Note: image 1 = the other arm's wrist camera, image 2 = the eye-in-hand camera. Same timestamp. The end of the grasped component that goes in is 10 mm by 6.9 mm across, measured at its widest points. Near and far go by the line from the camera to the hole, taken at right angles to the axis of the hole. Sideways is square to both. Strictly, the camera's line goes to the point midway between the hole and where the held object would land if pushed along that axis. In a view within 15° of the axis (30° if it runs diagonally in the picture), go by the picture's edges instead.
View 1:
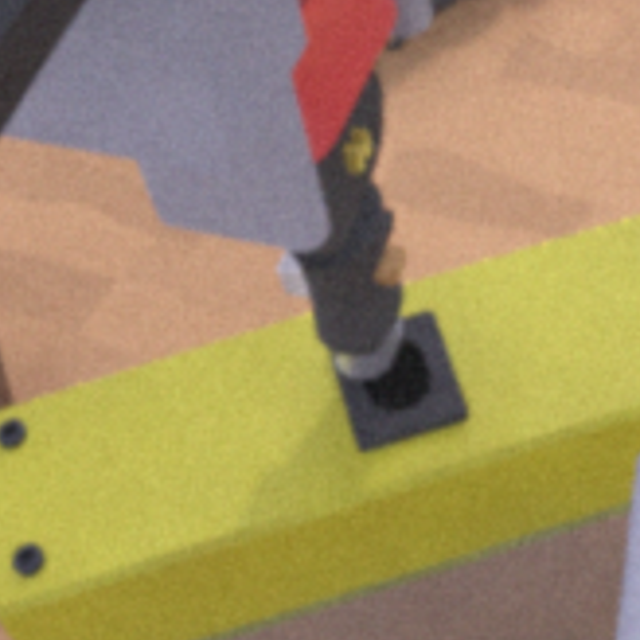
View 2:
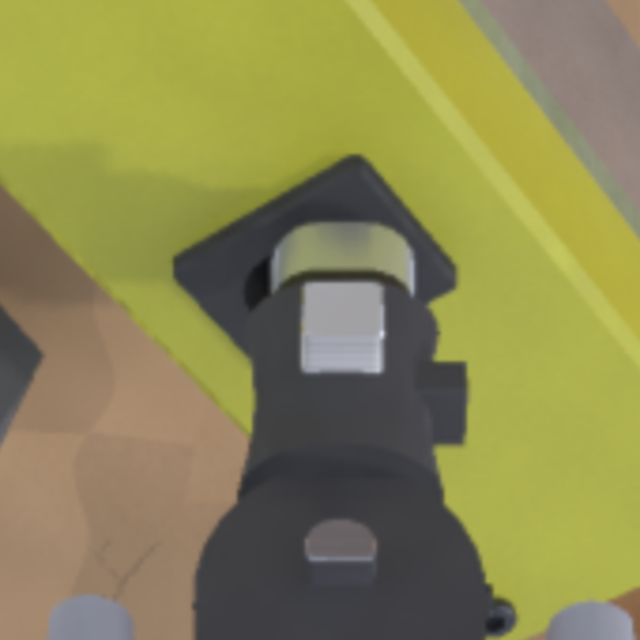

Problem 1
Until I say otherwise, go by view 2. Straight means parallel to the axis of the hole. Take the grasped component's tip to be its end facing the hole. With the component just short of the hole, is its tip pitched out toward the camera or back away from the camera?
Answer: Out toward the camera

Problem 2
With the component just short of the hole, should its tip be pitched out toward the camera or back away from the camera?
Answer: Back away from the camera

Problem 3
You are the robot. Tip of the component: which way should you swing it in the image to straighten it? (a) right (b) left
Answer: b

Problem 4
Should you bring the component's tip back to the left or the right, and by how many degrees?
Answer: The left, 2.9°

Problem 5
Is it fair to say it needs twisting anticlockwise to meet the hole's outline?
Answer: Yes

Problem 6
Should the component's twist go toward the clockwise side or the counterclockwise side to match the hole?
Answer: counterclockwise

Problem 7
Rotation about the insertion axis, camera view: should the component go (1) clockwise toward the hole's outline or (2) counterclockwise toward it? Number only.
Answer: 2

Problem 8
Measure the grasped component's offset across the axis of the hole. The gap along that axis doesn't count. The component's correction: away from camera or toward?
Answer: Away from the camera.

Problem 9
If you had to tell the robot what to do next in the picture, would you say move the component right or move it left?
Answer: I'd say move it left.

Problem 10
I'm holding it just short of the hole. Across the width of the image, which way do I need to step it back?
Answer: To the left.

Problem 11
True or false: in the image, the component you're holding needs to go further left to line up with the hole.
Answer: True
